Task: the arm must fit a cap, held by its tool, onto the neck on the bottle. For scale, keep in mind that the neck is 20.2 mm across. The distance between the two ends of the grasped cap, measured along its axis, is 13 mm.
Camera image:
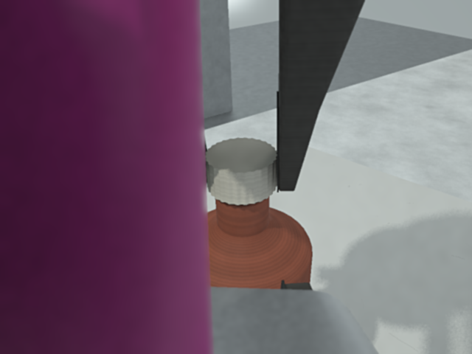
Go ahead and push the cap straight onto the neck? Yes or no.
Yes. It's lined up and straight, so guide it straight on.
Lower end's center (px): (242, 184)
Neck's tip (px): (242, 190)
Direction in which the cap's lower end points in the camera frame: [0.04, 0.84, 0.53]
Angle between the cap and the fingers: 20°
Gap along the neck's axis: 3 mm
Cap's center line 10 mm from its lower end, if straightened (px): (241, 160)
